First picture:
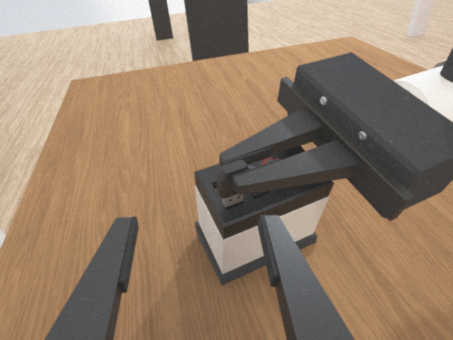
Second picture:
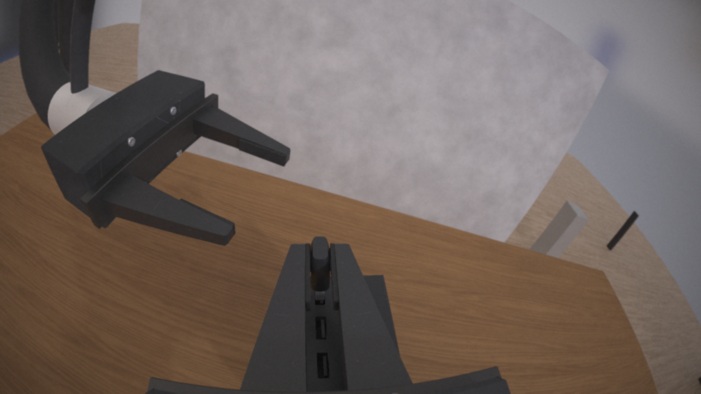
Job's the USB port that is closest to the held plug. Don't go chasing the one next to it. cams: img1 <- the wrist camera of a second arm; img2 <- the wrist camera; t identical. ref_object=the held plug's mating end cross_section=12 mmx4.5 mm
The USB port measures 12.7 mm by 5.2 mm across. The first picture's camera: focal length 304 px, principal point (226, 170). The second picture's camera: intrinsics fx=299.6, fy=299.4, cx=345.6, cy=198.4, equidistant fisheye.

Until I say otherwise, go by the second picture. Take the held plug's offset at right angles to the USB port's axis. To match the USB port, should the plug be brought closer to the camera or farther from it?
Closer

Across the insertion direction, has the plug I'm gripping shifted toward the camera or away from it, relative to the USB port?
It has shifted away from the camera.

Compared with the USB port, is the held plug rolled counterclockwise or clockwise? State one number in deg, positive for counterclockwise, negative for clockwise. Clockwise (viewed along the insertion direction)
0

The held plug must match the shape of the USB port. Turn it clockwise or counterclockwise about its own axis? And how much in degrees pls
0 degrees

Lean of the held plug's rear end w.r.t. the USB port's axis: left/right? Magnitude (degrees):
0 degrees
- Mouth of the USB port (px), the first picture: (233, 203)
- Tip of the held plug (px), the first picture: (232, 201)
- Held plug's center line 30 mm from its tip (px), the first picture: (234, 169)
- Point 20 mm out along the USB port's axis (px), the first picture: (234, 182)
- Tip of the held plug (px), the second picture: (319, 290)
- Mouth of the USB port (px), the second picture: (319, 294)
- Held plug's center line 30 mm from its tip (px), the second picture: (320, 251)
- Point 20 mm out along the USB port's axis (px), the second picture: (320, 270)
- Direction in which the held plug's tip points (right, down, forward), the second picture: [-0.07, 0.78, 0.62]
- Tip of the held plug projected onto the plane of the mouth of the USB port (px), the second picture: (319, 292)
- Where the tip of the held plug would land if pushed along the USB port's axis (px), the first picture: (232, 203)
